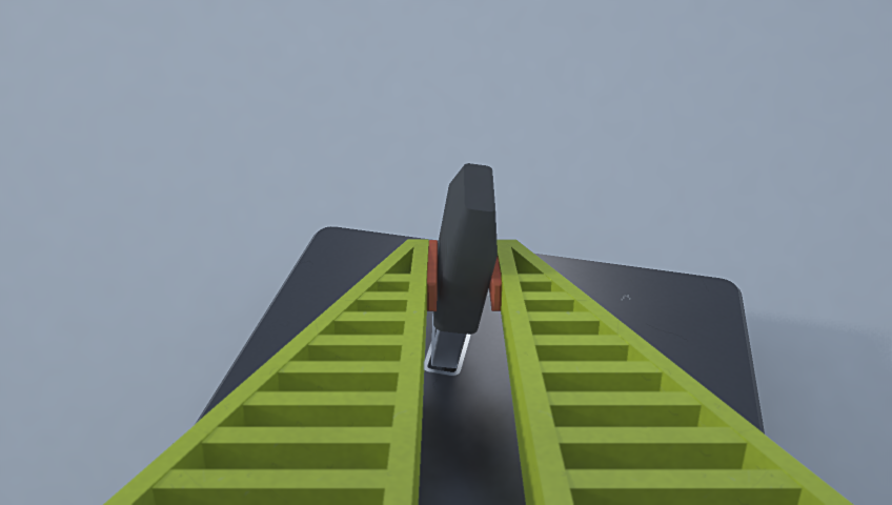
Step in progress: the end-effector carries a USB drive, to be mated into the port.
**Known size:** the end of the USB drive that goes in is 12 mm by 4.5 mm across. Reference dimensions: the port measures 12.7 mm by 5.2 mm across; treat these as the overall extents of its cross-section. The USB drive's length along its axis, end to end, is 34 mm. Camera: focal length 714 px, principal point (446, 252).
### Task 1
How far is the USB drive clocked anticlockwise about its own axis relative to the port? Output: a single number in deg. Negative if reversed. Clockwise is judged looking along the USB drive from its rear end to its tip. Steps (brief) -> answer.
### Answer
Across its tip, its midline runs from (431, 340) to (456, 343)
Matched to the port, that would run from (432, 338) to (456, 345)
So it's rolled about 12° anticlockwise
Answer: +12
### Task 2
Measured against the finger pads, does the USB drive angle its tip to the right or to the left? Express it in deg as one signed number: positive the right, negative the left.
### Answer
-9
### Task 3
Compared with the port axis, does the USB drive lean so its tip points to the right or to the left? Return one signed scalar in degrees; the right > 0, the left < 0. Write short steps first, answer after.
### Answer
Tip at (444, 341)
30 mm back along its center line: (473, 209)
If it were straight, that would be at (444, 200)
The difference has a component of 29.7 px to the right
At about 6.59 px/mm, that's 29.7 / 6.59 = 4.5 mm
Its rear end leans asin(4.5 / 30) = 9° that way, so its tip points to the left
Answer: -9
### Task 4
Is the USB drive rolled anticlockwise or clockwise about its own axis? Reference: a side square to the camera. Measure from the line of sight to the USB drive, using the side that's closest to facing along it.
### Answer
anticlockwise
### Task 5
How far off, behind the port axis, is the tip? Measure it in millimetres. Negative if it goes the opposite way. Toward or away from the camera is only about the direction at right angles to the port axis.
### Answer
0.0
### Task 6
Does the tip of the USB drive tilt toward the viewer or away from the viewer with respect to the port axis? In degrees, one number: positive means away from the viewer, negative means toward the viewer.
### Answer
+3
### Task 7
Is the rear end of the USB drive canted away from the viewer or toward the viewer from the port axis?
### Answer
toward
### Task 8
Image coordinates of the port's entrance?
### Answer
(448, 345)
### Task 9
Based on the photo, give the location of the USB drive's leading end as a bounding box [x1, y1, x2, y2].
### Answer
[430, 316, 456, 369]
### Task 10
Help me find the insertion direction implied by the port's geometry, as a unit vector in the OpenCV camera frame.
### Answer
[0.00, 0.79, 0.61]
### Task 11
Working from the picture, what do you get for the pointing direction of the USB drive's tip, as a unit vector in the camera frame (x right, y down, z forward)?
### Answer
[-0.15, 0.75, 0.65]
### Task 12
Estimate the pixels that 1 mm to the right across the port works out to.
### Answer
5.6
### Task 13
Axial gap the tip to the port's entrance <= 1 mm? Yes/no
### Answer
yes
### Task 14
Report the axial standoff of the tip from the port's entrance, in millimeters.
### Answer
0.8
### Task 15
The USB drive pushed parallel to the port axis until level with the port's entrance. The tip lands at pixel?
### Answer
(444, 345)
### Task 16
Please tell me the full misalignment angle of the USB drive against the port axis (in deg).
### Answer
9
